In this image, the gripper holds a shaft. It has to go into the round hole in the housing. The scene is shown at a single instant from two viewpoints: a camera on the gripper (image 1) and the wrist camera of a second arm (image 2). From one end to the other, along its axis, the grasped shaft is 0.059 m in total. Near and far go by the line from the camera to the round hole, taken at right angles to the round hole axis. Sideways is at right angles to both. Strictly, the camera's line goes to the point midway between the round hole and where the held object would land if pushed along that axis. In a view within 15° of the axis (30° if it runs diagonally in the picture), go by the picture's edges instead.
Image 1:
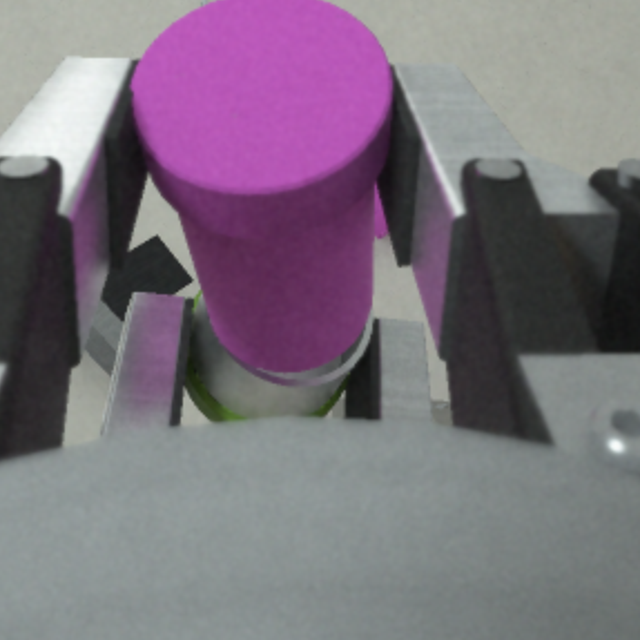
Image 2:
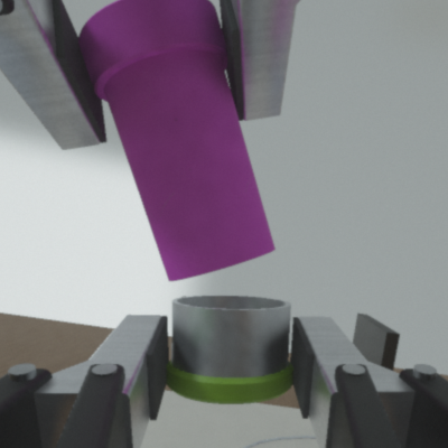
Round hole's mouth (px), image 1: [291, 301]
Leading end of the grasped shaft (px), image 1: [290, 290]
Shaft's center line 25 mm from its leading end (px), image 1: [280, 218]
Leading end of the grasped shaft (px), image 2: [222, 264]
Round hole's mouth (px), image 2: [232, 301]
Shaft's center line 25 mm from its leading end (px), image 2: [193, 171]
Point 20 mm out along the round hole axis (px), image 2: [234, 229]
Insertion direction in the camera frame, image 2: [-0.04, 0.99, 0.15]
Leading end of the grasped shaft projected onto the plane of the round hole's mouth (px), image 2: [221, 302]
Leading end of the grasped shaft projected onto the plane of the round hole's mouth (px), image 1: [276, 317]

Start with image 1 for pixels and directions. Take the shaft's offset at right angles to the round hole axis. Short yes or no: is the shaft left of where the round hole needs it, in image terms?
Yes

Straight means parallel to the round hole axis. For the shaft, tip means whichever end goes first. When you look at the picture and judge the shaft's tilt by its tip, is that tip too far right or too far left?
The tip is too far right.

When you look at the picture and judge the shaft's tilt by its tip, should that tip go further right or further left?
The tip should go further left.

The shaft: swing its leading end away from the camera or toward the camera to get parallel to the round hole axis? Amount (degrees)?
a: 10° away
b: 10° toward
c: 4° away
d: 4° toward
b

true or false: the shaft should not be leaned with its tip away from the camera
true

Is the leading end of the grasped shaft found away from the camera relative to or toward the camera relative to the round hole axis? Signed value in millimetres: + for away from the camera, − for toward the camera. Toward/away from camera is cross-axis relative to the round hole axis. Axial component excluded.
-5

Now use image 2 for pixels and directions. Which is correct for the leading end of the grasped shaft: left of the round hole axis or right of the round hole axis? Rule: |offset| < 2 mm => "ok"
Left

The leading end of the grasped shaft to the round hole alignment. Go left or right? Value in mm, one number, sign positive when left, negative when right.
-3

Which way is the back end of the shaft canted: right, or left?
It's canted left.

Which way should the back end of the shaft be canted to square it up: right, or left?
It should be canted right.
